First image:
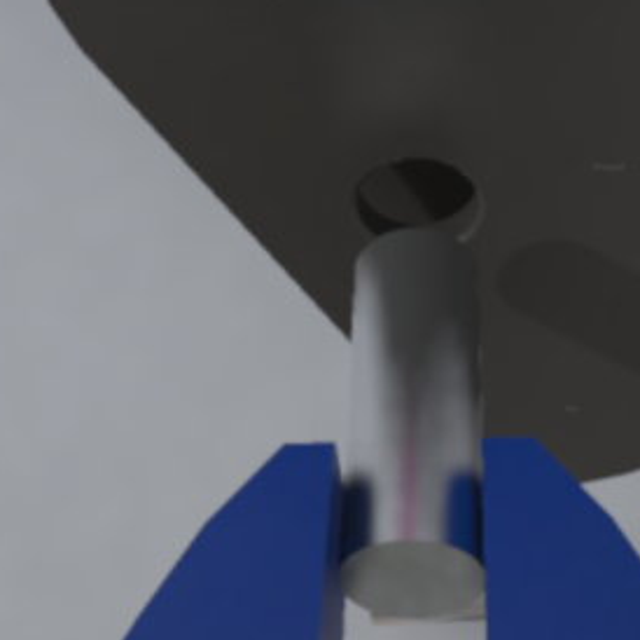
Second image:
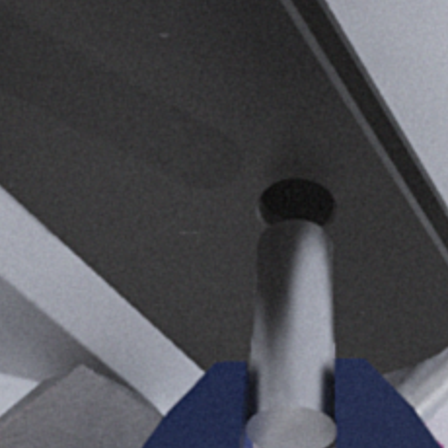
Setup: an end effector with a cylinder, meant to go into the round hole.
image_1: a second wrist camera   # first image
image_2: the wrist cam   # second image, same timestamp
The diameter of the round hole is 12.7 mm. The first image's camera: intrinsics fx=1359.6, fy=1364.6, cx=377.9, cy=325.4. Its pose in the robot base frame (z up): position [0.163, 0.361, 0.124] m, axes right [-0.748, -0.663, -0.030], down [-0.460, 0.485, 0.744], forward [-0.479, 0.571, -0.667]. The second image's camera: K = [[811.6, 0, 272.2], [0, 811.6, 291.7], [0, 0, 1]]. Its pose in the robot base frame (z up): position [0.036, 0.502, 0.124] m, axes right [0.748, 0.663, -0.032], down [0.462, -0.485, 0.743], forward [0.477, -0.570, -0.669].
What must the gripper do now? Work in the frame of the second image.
It's lined up and straight, so guide it straight in.
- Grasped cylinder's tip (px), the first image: [417, 272]
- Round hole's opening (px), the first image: [417, 208]
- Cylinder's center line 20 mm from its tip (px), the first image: [414, 434]
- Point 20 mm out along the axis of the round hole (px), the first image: [414, 356]
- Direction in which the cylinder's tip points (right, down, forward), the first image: [0.03, -0.74, 0.67]
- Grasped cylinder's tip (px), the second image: [294, 246]
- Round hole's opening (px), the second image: [295, 209]
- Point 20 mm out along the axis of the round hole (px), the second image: [294, 297]
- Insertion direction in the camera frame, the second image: [0.03, -0.74, 0.67]
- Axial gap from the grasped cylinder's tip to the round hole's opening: 9 mm
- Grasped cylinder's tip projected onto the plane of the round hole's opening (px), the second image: [295, 209]
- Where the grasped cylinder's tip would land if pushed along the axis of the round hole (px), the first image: [418, 208]
